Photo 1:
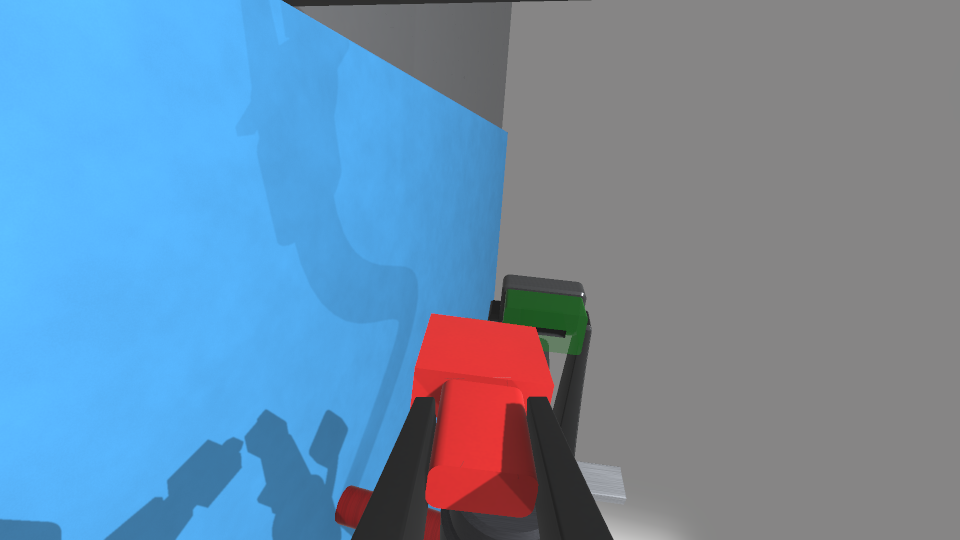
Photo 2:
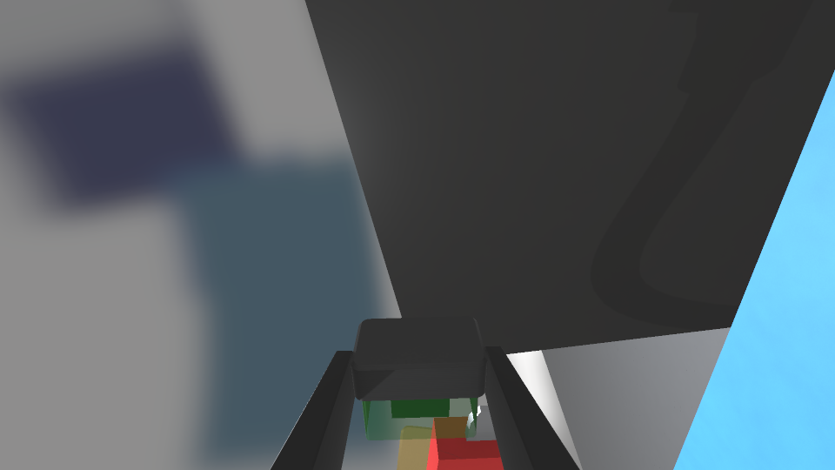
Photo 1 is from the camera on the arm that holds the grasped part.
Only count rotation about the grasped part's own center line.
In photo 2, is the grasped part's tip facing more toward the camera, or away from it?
toward
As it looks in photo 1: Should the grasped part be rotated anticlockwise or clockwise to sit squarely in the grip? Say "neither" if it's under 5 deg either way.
anticlockwise
